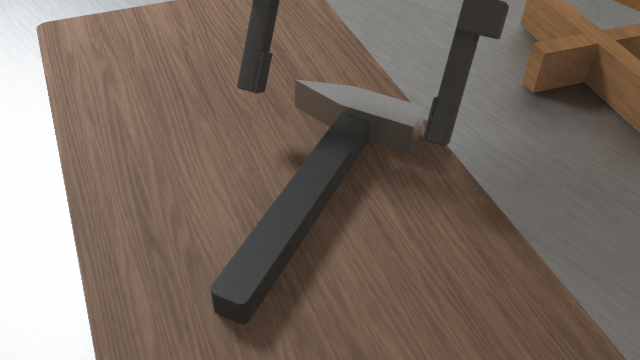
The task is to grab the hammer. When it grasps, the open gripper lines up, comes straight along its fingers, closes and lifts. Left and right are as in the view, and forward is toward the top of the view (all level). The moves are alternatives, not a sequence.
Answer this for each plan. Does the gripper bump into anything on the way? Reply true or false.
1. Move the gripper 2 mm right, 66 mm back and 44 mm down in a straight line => true
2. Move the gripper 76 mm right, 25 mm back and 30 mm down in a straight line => true
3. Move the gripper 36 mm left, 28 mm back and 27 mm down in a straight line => false
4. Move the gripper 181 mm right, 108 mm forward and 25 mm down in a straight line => true
